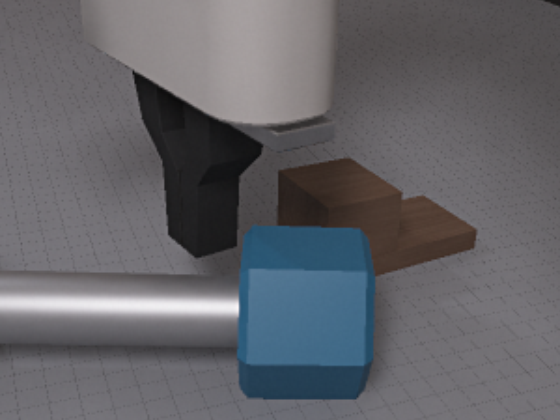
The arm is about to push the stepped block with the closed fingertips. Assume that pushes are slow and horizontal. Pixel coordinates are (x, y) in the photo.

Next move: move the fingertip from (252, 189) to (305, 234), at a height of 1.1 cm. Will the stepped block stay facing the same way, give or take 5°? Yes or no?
No
